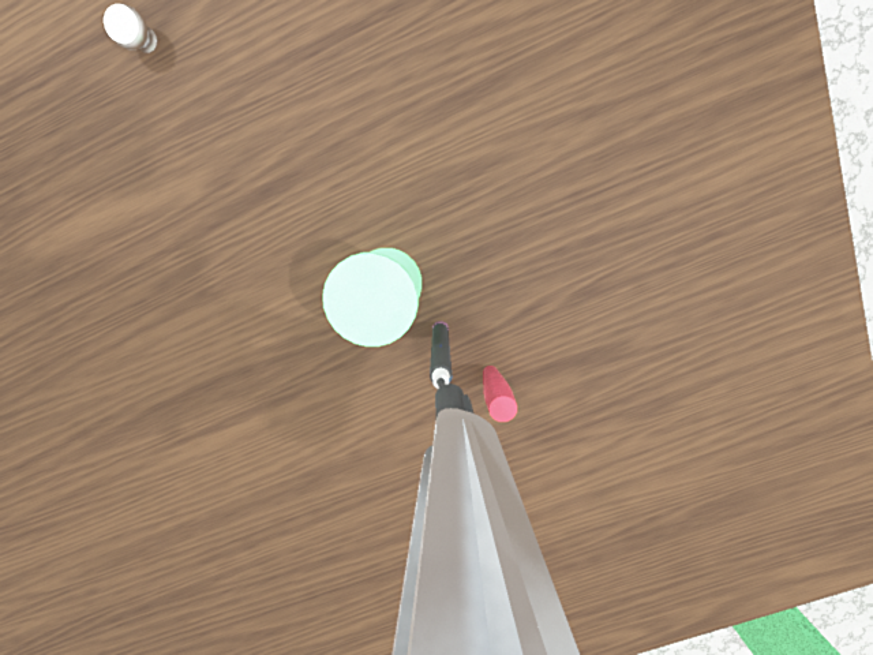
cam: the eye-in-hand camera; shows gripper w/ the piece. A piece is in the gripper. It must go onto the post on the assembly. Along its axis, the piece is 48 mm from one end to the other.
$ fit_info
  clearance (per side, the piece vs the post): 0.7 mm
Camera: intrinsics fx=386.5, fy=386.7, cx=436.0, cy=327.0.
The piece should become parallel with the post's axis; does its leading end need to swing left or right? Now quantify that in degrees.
1.9° right
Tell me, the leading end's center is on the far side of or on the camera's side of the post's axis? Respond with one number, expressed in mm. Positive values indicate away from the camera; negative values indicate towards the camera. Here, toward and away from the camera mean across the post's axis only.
1.9
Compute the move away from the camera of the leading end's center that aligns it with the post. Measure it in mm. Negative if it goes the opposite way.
-1.9
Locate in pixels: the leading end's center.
(449, 396)
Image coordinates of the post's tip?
(440, 385)
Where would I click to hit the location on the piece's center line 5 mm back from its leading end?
(450, 401)
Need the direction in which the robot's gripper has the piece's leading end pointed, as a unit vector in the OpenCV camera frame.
[-0.03, -0.26, 0.96]
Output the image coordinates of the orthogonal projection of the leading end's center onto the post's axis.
(441, 393)
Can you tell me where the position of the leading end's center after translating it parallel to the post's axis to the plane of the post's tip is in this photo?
(449, 389)
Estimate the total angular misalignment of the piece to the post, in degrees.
2.1
